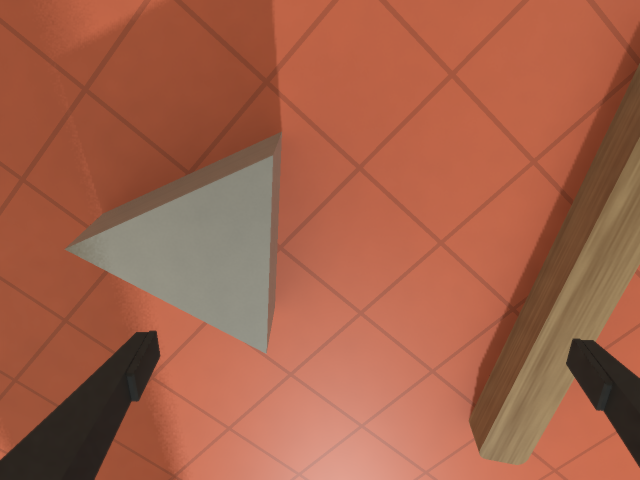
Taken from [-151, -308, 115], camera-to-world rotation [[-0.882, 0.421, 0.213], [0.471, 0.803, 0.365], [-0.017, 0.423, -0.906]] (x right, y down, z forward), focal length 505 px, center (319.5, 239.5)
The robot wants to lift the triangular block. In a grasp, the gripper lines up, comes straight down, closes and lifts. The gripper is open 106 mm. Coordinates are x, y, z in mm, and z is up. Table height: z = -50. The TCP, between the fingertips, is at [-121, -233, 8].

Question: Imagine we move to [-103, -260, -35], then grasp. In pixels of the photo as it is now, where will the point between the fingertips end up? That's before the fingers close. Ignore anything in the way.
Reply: [268, 224]

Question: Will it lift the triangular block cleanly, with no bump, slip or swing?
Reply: No
